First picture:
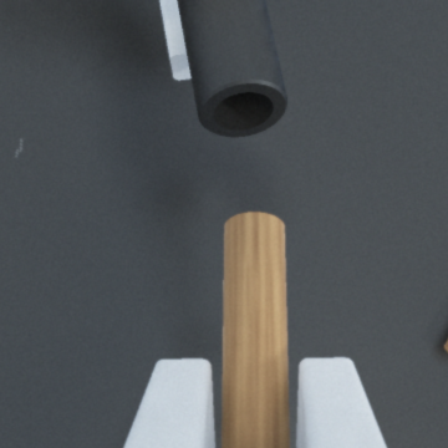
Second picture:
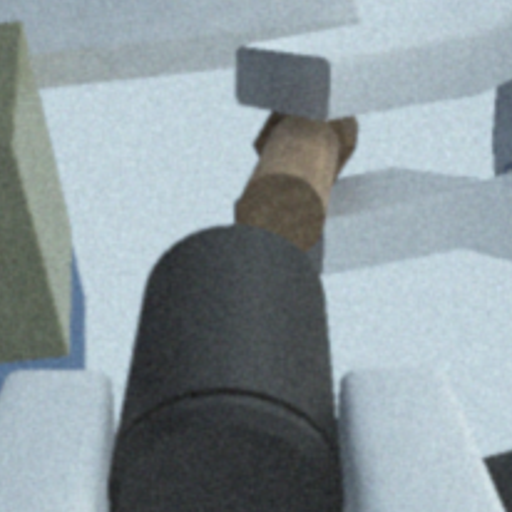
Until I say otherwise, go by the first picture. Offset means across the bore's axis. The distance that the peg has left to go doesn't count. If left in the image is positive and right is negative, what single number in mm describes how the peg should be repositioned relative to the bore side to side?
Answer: -2 mm
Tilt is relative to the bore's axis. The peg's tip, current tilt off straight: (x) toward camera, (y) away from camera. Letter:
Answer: y
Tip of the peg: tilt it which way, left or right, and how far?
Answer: 9° to the left
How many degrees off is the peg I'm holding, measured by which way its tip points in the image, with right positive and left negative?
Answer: 9°
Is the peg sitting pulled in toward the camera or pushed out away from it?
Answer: Pulled in toward the camera, 4 mm.
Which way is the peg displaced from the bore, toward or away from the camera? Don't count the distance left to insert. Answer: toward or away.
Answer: toward
